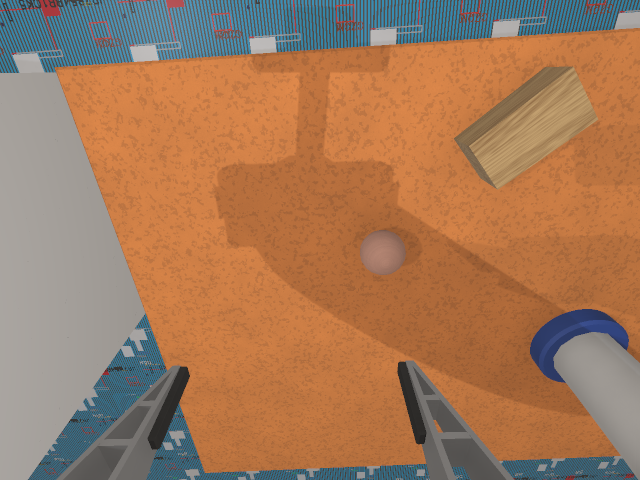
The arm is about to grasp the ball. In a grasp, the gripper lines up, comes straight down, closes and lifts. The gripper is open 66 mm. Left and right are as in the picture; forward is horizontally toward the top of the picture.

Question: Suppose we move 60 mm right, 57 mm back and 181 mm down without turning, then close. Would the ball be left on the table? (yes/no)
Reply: no
